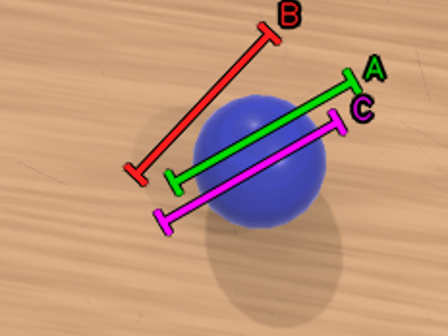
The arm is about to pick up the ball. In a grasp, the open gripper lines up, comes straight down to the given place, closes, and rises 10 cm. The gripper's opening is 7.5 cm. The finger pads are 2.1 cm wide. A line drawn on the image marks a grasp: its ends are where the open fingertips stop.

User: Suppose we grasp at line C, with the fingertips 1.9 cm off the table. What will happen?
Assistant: It's held firmly, and lifts cleanly.
